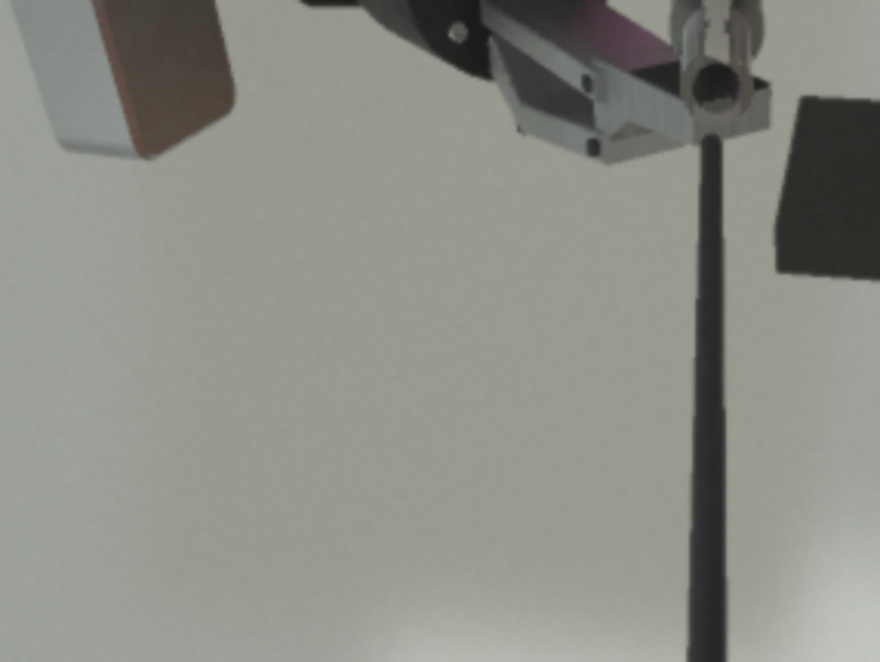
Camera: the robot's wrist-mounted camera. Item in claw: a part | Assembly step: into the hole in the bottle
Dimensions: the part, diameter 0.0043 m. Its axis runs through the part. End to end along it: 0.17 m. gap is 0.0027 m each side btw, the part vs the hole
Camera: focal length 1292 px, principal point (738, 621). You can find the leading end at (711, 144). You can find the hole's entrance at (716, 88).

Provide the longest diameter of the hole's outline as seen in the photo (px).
50
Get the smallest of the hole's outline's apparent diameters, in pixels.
49
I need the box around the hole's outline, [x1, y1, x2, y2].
[692, 63, 741, 113]
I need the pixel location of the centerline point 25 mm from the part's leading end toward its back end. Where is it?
(711, 198)
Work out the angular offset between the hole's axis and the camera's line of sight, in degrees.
18
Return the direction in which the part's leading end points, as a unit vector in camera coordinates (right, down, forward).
[-0.01, -0.65, 0.76]
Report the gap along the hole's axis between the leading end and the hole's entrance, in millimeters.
19
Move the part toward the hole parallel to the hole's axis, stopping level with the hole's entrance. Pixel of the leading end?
(711, 108)
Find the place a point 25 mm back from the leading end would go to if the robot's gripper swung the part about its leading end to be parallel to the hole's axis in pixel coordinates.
(711, 198)
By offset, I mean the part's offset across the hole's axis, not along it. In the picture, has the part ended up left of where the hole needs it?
Yes
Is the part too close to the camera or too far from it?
Too far
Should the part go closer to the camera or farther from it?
Closer
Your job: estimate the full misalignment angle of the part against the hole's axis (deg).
0
